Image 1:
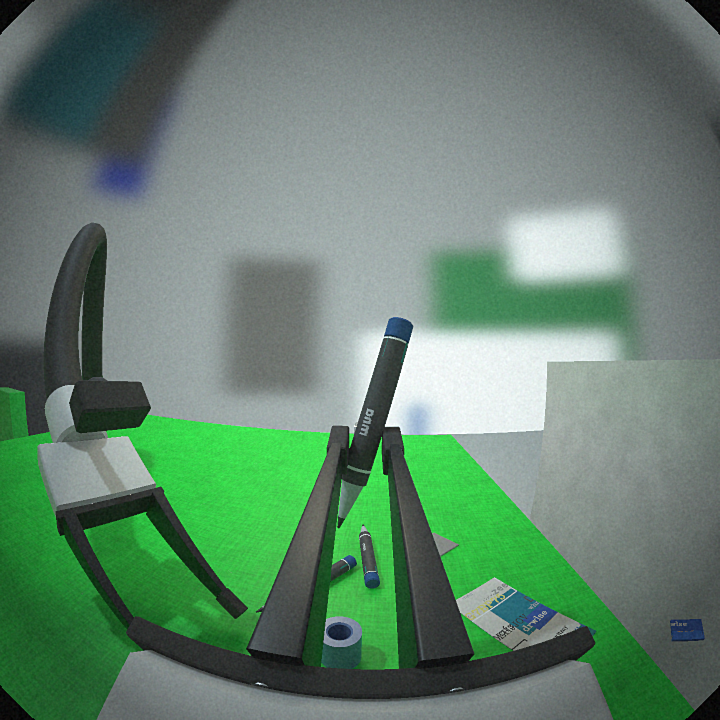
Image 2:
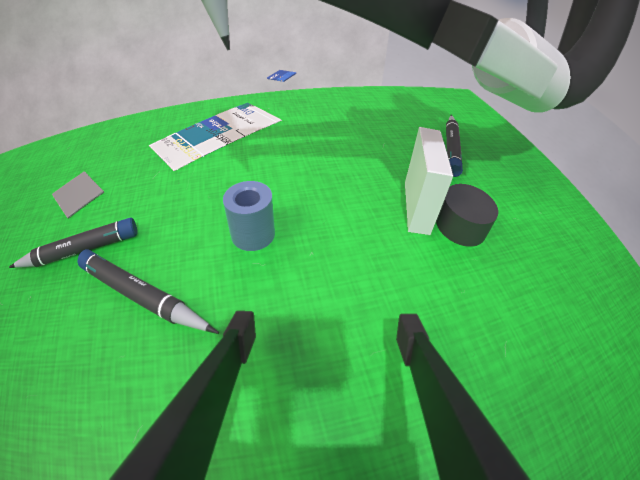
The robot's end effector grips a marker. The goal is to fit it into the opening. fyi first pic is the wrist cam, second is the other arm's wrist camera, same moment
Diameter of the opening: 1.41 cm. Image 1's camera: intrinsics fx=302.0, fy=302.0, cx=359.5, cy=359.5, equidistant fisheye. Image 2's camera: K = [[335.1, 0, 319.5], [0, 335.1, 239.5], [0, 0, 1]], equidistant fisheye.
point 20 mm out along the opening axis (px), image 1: (338, 611)
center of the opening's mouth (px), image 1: (339, 631)
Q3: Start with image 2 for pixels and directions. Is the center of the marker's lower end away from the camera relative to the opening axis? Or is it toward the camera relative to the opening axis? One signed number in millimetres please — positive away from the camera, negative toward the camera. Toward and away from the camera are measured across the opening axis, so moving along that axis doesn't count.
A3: 0.5
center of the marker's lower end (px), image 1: (338, 527)
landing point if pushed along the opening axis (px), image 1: (340, 630)
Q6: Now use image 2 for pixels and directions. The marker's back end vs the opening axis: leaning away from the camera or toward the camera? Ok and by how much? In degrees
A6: 16° away
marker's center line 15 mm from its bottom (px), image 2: (219, 17)
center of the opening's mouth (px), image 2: (247, 196)
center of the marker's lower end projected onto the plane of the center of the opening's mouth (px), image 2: (245, 196)
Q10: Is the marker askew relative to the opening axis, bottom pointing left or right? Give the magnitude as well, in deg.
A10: 10° right
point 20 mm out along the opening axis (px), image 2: (243, 167)
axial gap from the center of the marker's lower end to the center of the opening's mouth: 81.8 mm
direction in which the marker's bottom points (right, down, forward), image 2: [0.20, 0.79, 0.58]
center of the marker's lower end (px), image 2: (228, 50)
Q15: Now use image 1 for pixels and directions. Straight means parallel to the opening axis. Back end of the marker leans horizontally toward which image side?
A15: Right
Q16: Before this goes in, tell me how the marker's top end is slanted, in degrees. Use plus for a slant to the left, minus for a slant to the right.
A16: -17°
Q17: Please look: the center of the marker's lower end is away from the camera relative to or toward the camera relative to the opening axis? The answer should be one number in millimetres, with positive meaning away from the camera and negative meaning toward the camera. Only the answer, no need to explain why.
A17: 0.8
